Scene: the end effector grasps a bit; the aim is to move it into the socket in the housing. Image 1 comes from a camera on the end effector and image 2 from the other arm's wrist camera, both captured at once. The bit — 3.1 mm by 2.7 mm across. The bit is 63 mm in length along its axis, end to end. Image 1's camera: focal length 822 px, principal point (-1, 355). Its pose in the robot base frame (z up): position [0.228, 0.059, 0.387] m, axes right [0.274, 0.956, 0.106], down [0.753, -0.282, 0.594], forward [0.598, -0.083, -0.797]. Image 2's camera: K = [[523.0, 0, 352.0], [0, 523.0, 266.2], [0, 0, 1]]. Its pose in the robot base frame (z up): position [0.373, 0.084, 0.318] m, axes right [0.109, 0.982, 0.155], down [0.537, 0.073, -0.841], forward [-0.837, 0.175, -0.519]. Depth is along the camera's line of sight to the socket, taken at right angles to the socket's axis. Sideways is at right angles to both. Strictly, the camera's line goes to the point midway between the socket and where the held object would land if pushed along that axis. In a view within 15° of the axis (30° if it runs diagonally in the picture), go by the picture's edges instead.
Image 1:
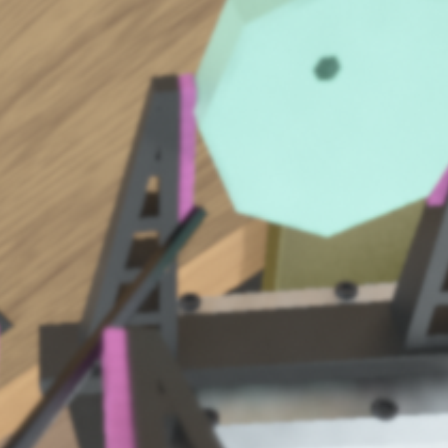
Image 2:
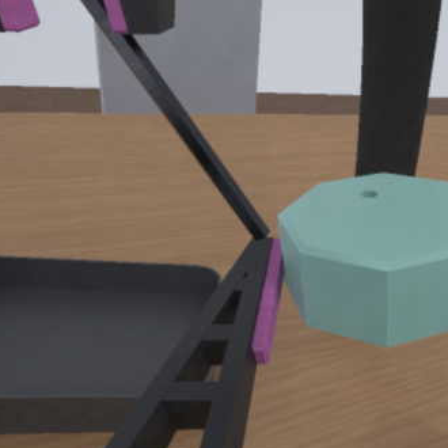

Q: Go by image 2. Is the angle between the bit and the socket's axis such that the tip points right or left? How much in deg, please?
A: 27 degrees right
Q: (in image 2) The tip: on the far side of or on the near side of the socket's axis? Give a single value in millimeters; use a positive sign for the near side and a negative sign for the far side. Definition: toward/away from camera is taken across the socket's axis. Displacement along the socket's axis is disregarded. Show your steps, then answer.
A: Image 2: tip at (262, 236), socket at (369, 194)
Image 1: tip at (199, 212), socket at (327, 68)
Let g be the gap along the axis, d the offset away from image 2's camera, and s the offset to the right in image 2
s ≈ -19.4 mm
In image 2 it looks -6.6 mm out along the axis: 0.92 g + 0.39 d + 0.04 s = -6.6
In image 1 it looks 5.8 mm out along the axis: 0.41 g - 0.79 d + 0.46 s = 5.8
Solving: g = 1.3 mm, d = -18.0 mm
=> 18.0
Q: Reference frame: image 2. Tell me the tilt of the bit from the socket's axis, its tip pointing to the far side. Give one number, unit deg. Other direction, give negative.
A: -2
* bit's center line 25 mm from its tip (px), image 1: (132, 299)
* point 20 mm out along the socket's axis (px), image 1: (367, 124)
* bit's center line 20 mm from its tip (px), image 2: (187, 130)
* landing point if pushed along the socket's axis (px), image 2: (263, 242)
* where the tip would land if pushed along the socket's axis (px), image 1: (198, 208)
